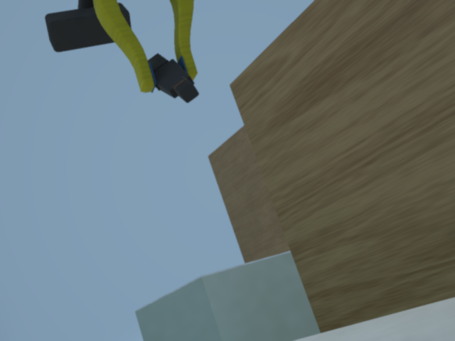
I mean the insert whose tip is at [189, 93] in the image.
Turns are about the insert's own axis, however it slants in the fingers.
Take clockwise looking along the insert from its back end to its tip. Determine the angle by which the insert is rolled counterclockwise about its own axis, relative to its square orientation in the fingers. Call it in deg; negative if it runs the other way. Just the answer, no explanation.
-26

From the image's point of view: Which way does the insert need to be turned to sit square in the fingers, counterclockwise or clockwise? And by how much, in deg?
clockwise, 26°

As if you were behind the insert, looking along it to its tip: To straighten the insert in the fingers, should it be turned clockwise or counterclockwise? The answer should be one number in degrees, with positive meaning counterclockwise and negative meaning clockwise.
26
